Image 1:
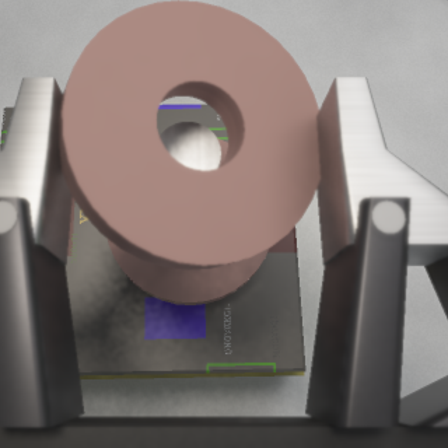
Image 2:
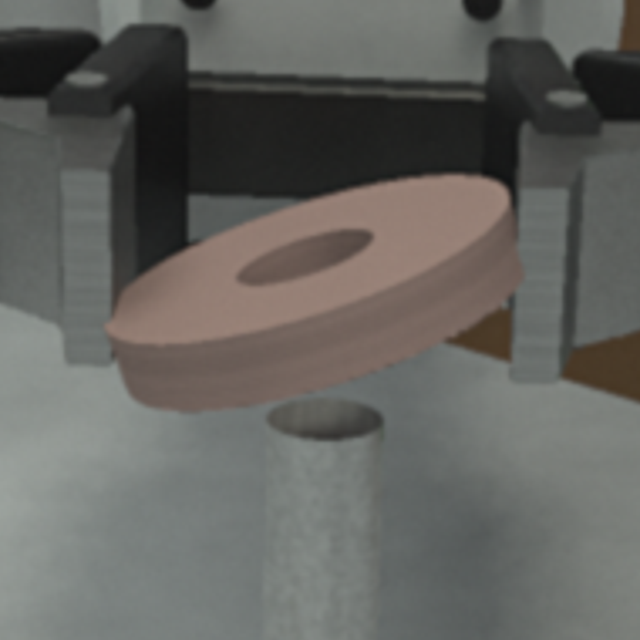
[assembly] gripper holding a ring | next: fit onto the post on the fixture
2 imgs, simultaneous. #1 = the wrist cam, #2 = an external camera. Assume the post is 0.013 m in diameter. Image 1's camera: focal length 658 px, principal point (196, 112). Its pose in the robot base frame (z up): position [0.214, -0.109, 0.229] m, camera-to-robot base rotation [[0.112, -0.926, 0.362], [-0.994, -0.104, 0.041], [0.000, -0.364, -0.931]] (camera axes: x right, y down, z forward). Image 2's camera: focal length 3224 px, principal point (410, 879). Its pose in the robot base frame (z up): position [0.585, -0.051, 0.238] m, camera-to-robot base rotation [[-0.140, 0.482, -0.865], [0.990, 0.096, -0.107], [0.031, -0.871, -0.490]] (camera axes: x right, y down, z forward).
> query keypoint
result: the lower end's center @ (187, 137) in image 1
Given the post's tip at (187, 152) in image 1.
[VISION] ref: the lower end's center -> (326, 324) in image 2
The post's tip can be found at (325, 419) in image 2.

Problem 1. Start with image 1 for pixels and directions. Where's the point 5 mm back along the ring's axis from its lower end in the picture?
(196, 129)
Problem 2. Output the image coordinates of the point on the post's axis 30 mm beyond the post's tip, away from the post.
(185, 92)
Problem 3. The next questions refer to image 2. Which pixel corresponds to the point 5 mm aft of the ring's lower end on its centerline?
(312, 281)
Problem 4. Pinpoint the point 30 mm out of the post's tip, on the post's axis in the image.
(330, 153)
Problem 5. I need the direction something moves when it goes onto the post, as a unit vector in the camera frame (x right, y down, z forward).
[-0.03, 0.87, 0.49]
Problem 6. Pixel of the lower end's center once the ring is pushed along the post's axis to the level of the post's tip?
(324, 417)
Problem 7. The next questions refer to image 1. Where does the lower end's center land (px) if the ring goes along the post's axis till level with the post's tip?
(187, 155)
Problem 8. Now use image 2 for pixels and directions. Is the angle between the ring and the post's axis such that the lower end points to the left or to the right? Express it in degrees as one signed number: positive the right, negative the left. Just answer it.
18
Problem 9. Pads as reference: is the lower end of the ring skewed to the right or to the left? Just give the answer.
Right
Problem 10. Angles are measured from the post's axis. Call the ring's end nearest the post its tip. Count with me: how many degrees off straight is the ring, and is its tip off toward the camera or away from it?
3 degrees, toward the camera.
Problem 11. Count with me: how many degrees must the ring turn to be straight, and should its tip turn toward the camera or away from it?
3 degrees, away from the camera.
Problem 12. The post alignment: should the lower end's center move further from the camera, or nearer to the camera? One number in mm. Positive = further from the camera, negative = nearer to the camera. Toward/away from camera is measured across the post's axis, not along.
-0.6
